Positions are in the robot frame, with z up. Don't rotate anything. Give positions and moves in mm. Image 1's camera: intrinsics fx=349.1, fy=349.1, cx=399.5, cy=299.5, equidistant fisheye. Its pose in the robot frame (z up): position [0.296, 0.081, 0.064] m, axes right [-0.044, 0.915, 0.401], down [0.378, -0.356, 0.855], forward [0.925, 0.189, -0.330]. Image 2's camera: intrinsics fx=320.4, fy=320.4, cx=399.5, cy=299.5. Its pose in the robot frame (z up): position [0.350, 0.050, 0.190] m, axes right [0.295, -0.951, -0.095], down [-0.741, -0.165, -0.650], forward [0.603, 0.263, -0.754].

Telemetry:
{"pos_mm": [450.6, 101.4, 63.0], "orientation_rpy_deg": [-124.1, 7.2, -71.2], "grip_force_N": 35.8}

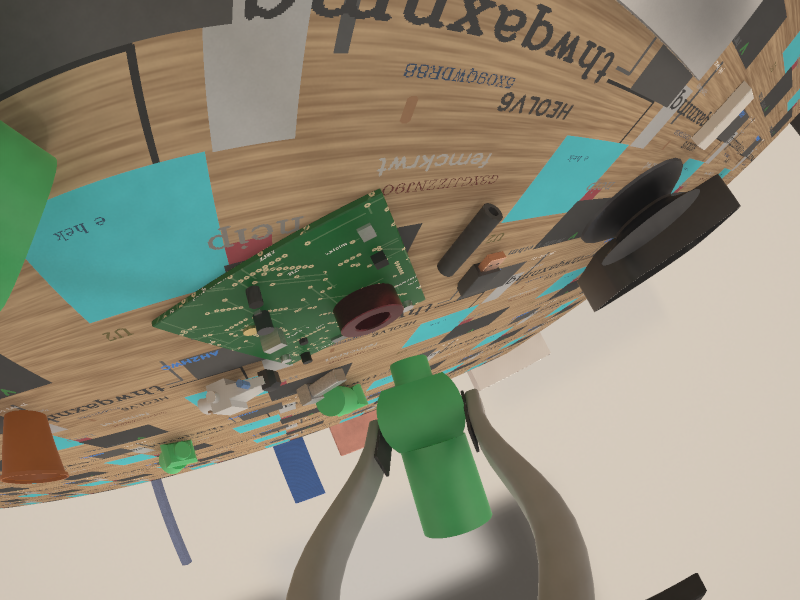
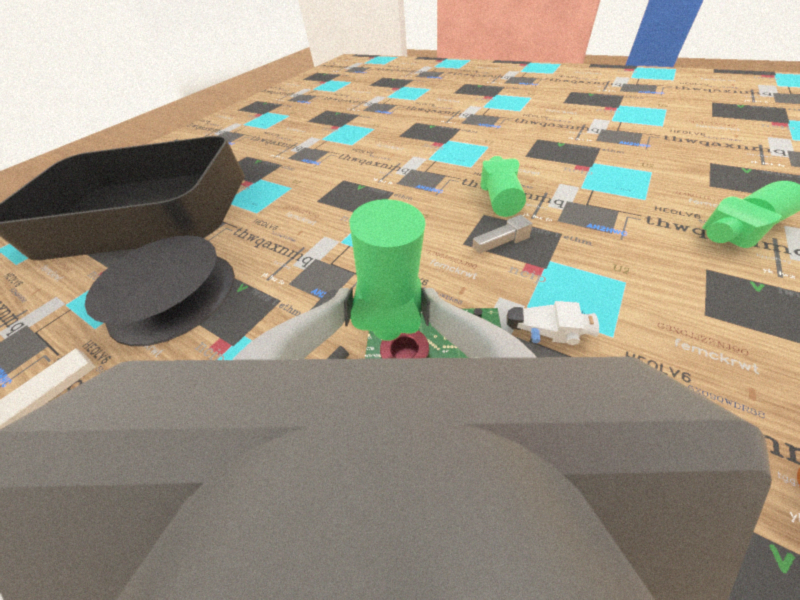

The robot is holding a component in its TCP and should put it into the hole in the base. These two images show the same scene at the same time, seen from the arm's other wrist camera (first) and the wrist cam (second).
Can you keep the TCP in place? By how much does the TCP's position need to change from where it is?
[0.0, 0.0, 0.0]

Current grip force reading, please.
35.8 N
